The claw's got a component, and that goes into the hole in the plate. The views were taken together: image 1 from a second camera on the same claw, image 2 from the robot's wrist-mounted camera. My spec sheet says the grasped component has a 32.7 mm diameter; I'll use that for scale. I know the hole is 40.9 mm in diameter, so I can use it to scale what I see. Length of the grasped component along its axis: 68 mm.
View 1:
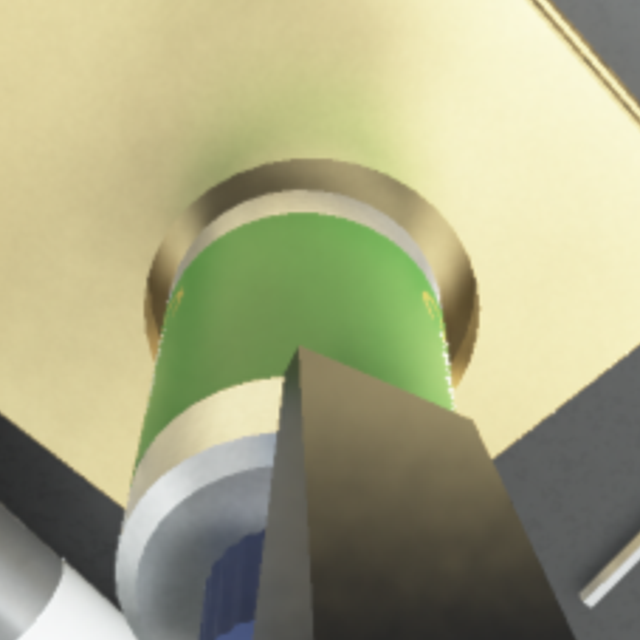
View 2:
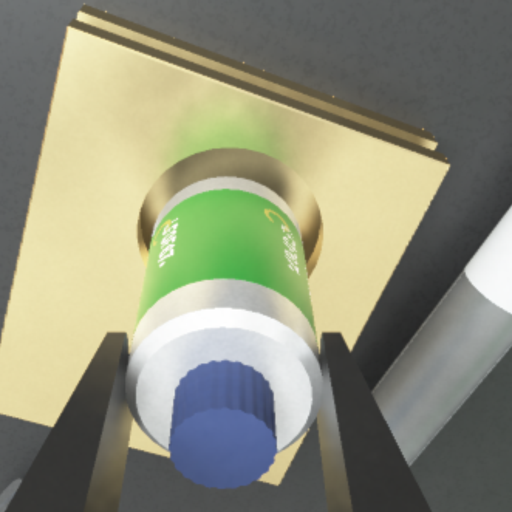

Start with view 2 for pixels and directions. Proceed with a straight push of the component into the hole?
Yes. It's lined up and straight, so guide it straight in.
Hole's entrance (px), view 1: x=311, y=320
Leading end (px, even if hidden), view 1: x=305, y=312
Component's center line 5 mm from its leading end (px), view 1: x=304, y=331
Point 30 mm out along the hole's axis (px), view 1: x=309, y=453
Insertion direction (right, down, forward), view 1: [0.00, -0.59, 0.81]
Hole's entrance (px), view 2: x=230, y=238
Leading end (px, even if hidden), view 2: x=226, y=243
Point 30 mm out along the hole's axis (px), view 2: x=228, y=309
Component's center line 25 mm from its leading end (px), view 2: x=225, y=302
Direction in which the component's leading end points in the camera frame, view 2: [0.00, -0.59, 0.81]
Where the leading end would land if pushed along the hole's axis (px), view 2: x=226, y=243
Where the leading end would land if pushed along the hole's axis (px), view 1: x=305, y=311
